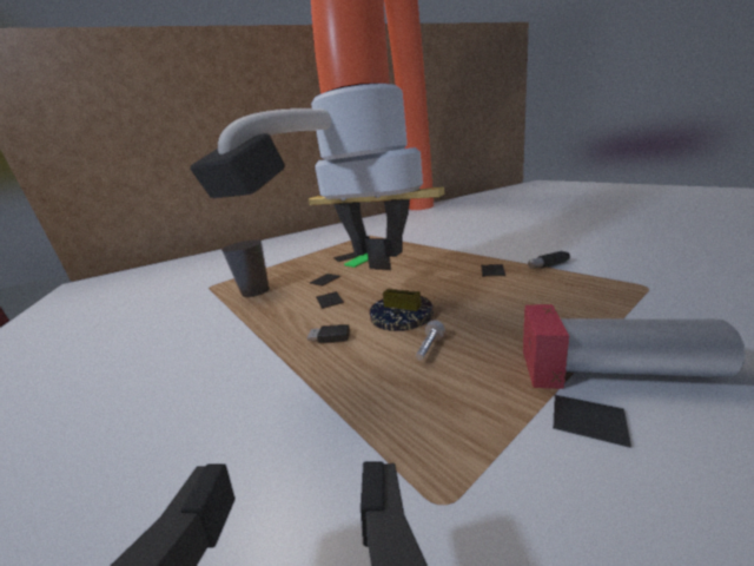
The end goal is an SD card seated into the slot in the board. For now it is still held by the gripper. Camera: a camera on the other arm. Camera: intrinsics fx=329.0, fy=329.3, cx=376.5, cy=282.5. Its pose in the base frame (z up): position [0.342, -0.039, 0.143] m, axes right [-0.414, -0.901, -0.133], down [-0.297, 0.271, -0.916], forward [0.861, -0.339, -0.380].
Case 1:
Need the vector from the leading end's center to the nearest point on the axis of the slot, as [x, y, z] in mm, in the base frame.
[-39.5, -0.3, 0.0]
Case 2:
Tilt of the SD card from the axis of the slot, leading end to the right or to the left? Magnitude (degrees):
0°
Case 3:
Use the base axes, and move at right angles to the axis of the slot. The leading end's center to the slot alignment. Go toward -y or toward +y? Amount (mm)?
0 mm
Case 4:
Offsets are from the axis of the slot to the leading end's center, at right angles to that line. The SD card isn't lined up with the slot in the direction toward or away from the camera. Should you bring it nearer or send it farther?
Nearer
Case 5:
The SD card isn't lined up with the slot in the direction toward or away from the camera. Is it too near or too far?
Too far
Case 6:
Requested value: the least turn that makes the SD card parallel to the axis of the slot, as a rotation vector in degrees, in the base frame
[1, 1, 0]
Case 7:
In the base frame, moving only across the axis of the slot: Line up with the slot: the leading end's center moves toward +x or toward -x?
-x
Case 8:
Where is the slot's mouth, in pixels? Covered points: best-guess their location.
(400, 292)
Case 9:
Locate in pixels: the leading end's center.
(380, 269)
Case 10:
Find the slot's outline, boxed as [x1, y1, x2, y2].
[387, 290, 415, 294]
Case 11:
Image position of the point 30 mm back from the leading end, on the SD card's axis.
(376, 240)
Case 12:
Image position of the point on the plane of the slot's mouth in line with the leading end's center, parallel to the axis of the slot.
(381, 279)
